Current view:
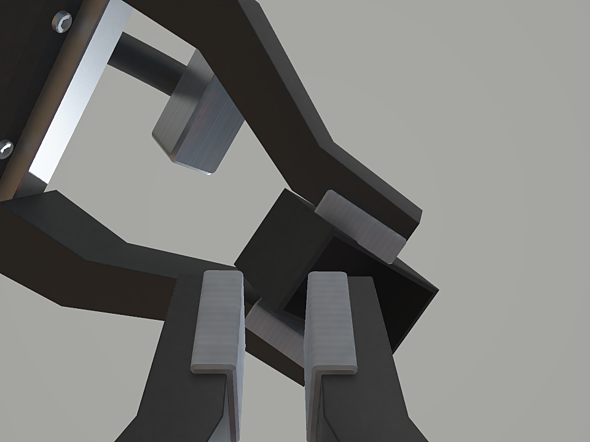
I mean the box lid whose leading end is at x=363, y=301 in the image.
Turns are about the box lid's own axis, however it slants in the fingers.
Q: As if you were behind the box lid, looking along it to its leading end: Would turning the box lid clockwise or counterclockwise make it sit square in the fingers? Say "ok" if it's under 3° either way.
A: Clockwise

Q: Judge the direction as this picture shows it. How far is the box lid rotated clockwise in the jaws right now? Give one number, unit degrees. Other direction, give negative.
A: 7

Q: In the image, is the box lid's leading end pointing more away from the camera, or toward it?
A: Toward

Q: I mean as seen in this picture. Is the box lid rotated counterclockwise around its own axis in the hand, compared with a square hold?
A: No
